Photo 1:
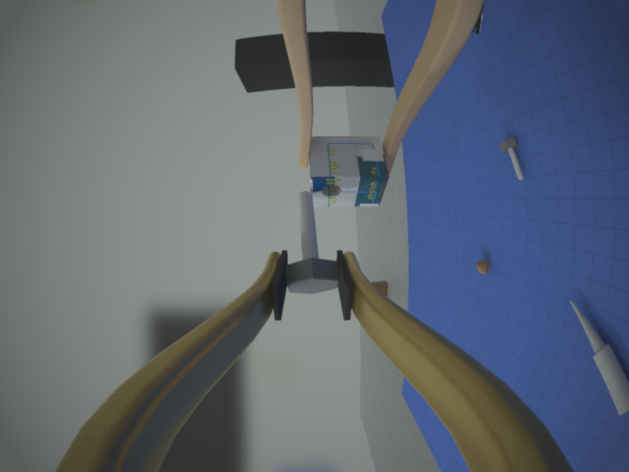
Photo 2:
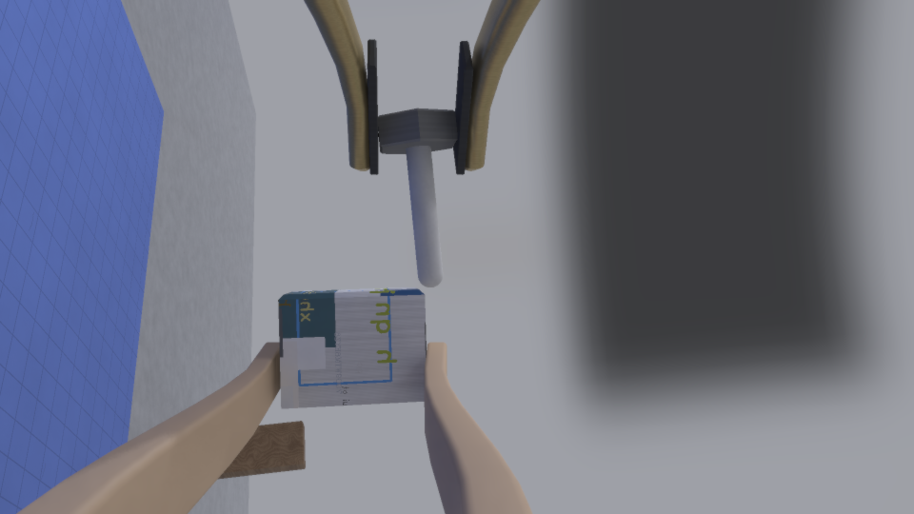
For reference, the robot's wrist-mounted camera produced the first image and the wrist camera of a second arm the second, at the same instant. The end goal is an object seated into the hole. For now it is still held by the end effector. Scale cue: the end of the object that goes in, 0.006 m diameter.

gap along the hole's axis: 0.0 cm
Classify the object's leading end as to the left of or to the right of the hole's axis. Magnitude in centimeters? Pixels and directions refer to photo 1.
1.2 cm left
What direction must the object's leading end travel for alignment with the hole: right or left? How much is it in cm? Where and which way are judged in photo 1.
1.2 cm right
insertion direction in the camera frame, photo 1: [-0.02, -0.89, 0.45]
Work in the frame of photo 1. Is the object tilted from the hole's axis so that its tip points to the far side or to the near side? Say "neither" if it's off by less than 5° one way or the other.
neither
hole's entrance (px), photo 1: (332, 191)
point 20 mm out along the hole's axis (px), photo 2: (380, 205)
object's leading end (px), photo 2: (431, 287)
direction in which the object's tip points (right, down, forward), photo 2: [0.10, 1.00, -0.01]
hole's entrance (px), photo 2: (382, 289)
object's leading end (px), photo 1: (304, 192)
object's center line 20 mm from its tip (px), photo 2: (423, 203)
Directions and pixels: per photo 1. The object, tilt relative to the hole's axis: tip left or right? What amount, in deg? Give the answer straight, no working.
4° left
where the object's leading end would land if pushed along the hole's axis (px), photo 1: (304, 192)
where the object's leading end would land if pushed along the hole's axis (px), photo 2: (431, 288)
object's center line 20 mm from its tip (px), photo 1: (308, 234)
